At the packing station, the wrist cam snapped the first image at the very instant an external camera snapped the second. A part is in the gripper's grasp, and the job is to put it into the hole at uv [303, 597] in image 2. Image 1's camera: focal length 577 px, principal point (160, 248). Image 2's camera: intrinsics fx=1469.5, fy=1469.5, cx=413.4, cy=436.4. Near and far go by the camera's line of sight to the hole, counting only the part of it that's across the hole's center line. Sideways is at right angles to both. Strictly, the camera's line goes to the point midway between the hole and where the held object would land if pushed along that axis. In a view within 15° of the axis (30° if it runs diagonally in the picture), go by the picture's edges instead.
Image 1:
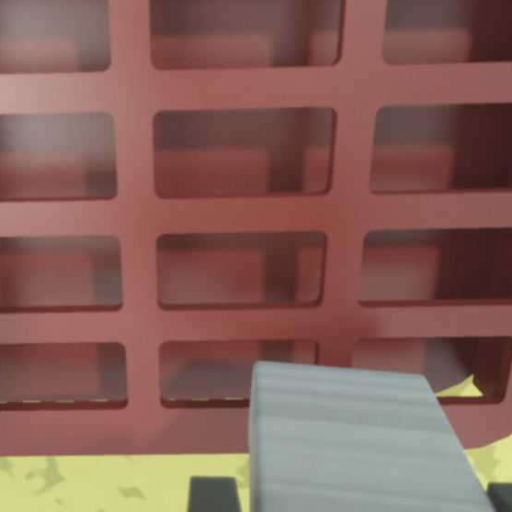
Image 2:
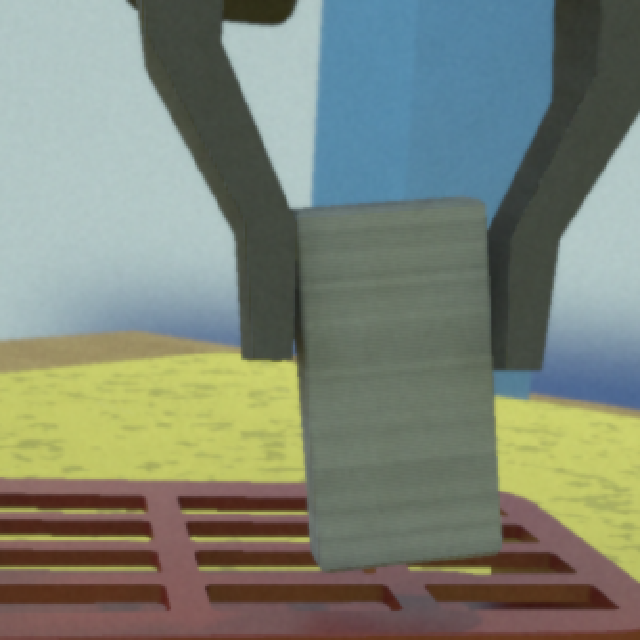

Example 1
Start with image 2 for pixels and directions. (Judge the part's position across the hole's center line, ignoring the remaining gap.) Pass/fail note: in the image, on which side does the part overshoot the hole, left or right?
Right
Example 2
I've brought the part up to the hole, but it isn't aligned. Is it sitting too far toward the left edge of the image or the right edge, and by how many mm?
The right edge, 17 mm
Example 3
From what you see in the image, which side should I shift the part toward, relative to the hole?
The left
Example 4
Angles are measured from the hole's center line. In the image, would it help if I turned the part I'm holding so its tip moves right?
No
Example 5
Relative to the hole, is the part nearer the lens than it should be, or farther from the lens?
Farther
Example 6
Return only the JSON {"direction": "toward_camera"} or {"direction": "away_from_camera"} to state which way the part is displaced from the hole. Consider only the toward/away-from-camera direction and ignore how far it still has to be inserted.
{"direction": "away_from_camera"}
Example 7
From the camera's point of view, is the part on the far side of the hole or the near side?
The far side
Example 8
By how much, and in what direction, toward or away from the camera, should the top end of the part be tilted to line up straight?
2° away from the camera
